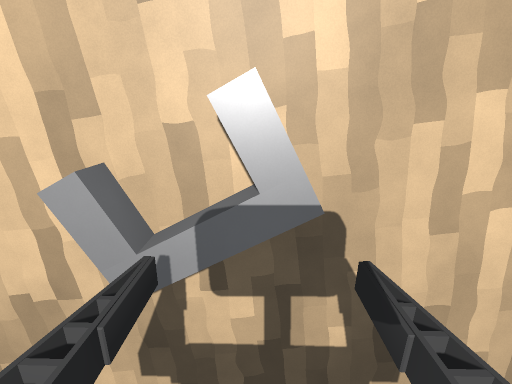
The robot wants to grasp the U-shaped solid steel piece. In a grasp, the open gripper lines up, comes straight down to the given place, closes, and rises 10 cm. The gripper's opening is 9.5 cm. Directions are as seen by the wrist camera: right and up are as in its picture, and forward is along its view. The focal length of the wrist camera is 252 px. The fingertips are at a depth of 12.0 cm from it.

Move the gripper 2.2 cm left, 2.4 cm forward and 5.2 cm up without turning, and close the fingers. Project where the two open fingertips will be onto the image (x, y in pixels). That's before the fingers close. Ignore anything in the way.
(134, 167) and (300, 170)

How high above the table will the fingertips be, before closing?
0.4 cm

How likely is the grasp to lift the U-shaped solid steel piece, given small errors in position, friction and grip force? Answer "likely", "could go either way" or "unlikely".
unlikely

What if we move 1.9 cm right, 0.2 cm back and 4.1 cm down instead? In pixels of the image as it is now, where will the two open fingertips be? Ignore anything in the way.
(196, 358) and (399, 363)

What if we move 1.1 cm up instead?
(156, 247) and (356, 251)
